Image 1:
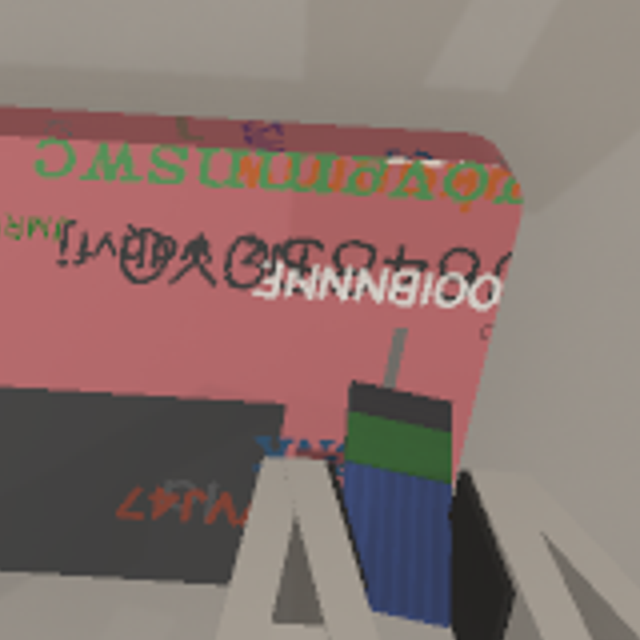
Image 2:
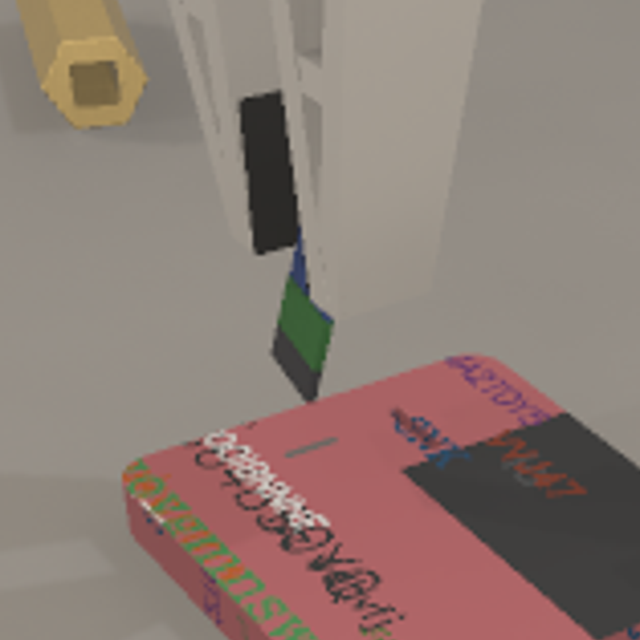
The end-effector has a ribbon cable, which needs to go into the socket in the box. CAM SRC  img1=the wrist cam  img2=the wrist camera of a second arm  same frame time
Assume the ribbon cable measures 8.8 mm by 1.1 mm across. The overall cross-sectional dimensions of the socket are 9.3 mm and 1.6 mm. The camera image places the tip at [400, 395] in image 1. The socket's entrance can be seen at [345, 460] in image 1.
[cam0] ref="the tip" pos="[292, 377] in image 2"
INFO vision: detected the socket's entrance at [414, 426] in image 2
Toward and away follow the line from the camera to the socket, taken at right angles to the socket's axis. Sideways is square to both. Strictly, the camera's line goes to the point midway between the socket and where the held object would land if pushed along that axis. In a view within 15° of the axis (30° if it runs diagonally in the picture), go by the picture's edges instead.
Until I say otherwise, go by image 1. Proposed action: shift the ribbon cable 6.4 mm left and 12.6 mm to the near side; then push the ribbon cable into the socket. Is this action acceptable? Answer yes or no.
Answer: No. That move goes the wrong way. Tilt the ribbon cable's tail end 13 deg right and 7 deg to the near side, pivoting on its tip. Turn it 4 deg counterclockwise, as seen from its tail end. Shift the ribbon cable 6.4 mm left and 12.6 mm to the far side. Then push it straight in.

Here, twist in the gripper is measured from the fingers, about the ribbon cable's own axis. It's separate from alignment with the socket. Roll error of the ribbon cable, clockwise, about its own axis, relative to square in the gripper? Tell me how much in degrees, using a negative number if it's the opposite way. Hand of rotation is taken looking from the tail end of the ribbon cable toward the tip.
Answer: 3
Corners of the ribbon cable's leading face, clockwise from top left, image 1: [351, 379], [453, 401], [449, 410], [348, 388]
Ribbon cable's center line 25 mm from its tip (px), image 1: [392, 611]
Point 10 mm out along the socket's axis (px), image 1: [362, 521]
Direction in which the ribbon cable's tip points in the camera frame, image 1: [0.23, -0.67, 0.70]
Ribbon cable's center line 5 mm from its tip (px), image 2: [301, 338]
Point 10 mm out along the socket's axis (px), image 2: [411, 348]
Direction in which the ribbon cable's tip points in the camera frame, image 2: [-0.30, 0.72, 0.62]
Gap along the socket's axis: 10.5 mm
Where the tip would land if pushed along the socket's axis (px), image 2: [300, 461]
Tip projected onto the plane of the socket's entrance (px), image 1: [379, 334]
